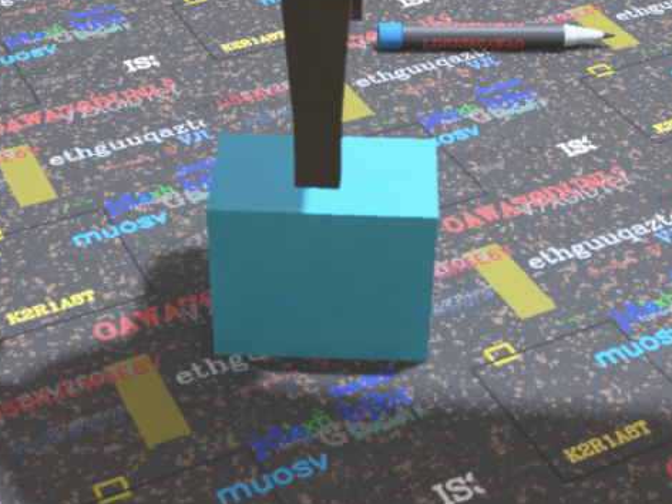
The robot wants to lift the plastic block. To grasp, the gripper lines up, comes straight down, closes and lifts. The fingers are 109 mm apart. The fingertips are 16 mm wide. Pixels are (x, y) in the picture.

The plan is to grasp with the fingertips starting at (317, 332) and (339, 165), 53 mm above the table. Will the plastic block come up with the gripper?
Yes.
